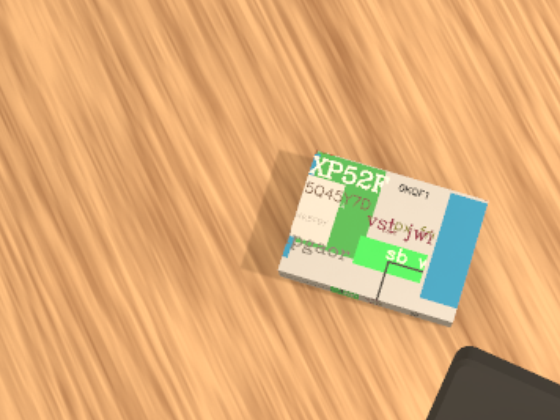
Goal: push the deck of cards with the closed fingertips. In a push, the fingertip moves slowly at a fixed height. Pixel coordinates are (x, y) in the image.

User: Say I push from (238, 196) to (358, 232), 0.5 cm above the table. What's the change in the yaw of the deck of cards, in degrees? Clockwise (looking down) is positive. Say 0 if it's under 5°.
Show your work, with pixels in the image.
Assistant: In the image, it goes mostly right.
The center of mass is at (383, 238).
The push's line passes through the center of mass.
Pushing right, through the center of mass, slides it with almost no turn.
Answer: 0
